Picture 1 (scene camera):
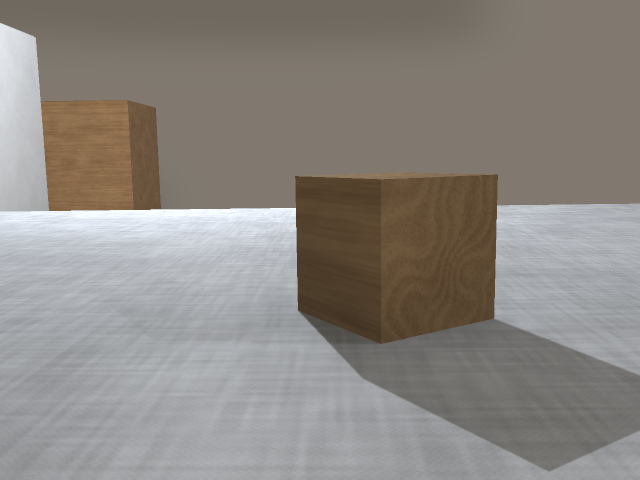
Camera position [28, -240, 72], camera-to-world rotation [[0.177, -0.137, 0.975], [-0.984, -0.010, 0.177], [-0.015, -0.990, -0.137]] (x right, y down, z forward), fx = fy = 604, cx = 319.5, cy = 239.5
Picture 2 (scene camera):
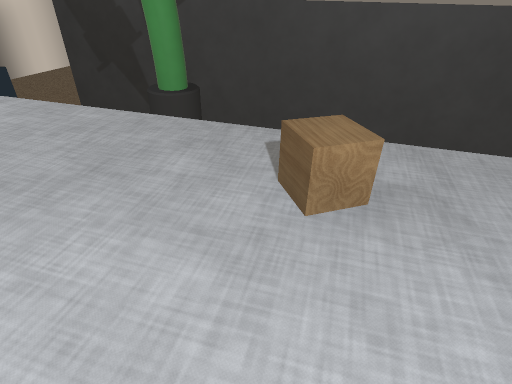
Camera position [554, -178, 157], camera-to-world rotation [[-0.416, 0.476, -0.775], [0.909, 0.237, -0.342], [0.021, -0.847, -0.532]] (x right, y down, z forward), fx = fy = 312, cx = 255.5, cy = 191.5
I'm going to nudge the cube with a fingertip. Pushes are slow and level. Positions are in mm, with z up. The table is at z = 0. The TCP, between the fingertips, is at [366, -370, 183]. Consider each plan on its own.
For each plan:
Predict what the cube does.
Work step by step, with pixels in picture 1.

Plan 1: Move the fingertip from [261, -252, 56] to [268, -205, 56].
Center of mass: [392, 245]
Path: [461, 197] to [340, 196]
Looking along the push, its line passes 32 mm left of the center of mass.
Pushing on the left turns it clockwise.
Answer: It slides, and turns clockwise by about 30° (seen from above).

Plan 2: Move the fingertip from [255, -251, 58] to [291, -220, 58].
Center of mass: [392, 245]
Path: [460, 192] to [384, 188]
Looking along the push, its line passes 6 mm left of the center of mass.
Pushing on the left turns it clockwise.
Answer: It slides, and turns clockwise by about 10° (seen from above).

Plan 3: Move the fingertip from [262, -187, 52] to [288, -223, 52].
Center of mass: [392, 245]
Path: [294, 205] to [389, 200]
Looking along the push, its line passes 7 mm right of the center of mass.
Pushing on the right turns it counterclockwise.
Answer: It slides, and turns counterclockwise by about 15° (seen from above).
